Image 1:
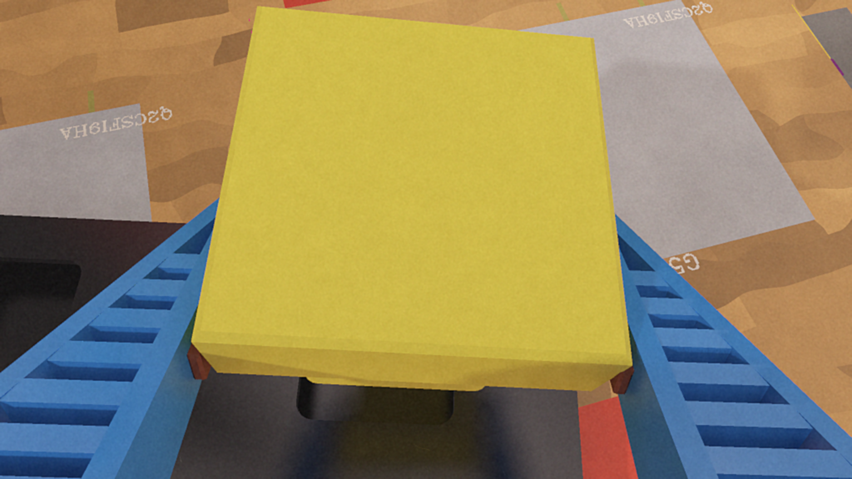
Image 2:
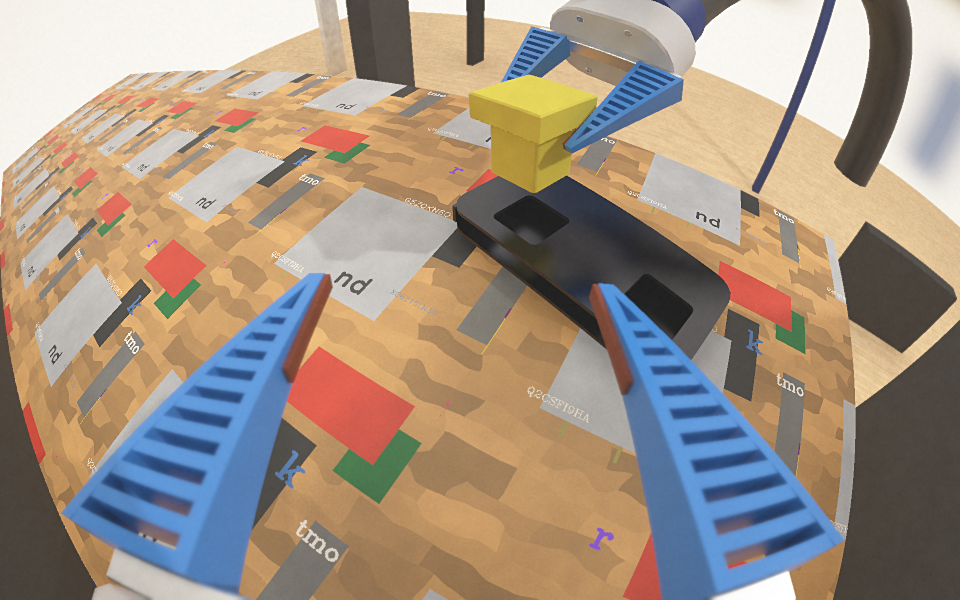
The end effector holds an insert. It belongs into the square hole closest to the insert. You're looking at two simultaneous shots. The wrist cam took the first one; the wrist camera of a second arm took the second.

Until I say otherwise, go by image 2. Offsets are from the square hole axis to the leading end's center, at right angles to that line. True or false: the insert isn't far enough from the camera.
False
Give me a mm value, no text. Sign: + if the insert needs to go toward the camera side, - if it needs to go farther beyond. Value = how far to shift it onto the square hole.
3
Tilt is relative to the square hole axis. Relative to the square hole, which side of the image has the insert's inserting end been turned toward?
Right
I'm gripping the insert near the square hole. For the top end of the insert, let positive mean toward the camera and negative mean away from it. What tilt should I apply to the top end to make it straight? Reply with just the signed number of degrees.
2
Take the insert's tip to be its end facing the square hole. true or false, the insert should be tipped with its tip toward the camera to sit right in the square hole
false
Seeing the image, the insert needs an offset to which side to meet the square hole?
The right
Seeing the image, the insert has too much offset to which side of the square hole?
The left
